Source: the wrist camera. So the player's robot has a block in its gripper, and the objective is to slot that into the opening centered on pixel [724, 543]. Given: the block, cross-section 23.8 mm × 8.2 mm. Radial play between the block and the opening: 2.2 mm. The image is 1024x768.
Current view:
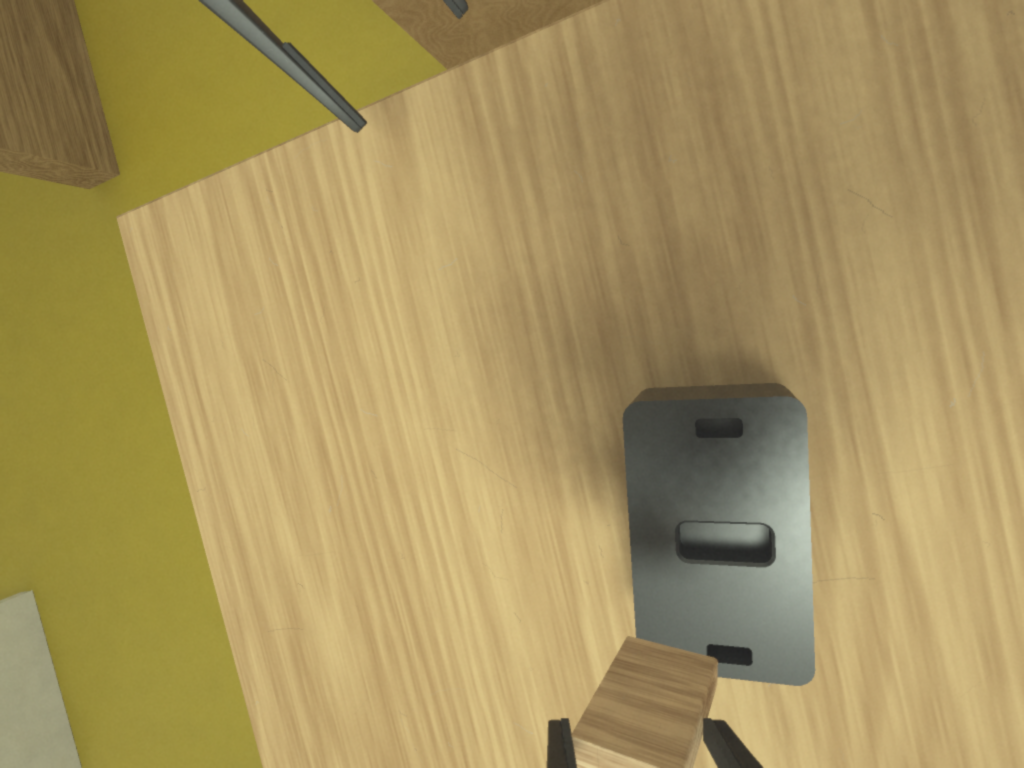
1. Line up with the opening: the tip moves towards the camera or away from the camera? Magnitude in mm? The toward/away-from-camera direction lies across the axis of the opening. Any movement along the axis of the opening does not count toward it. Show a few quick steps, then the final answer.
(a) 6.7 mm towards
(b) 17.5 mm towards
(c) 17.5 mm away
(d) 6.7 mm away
Tip at x=670, y=660, opening at x=724, y=543
Gap along the axis ≈ 42.2 mm
Pushed straight in, it lands at x=679, y=589
Its miss has a component of 51.6 px away from the camera
Scale that way ≈ 2.95 px/mm
Offset = 51.6 / 2.95 = 17.5 mm
Final answer: b
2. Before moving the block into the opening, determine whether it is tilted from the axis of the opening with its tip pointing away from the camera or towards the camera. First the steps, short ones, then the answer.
Tip at x=670, y=660
30 mm back along its center line: x=636, y=740
If it were straight, that would be at x=660, y=737
The difference has a component of 10.0 px away from the camera
At about 4.25 px/mm, that's 10.0 / 4.25 = 2.4 mm
Its rear end leans asin(2.4 / 30) = 5° that way, so its tip points towards the camera
Final answer: Towards
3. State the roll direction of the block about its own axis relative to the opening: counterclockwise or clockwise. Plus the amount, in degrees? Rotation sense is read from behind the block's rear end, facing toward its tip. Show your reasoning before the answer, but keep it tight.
Across its tip, its midline runs from x=626, y=648 to x=717, y=672
Matched to the opening, that would run from x=626, y=651 to x=717, y=670
So it's rolled about 4° clockwise
Final answer: 4° clockwise
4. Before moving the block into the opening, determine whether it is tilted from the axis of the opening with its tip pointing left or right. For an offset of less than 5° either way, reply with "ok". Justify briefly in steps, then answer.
Tip at x=670, y=660
30 mm back along its center line: x=636, y=740
If it were straight, that would be at x=660, y=737
The difference has a component of 25.0 px left
At about 4.83 px/mm, that's 25.0 / 4.83 = 5.2 mm
Its rear end leans asin(5.2 / 30) = 10° that way, so its tip points right
Final answer: Right
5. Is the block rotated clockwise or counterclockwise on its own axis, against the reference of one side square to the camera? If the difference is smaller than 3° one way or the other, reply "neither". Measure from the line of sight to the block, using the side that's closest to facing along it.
Counterclockwise
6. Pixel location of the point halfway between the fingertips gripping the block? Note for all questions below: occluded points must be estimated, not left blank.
x=635, y=728
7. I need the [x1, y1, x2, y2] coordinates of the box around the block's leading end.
[626, 634, 717, 687]
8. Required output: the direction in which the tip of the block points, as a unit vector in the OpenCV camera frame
[0.48, -0.18, 0.86]
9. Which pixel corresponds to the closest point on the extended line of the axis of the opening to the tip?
x=727, y=605
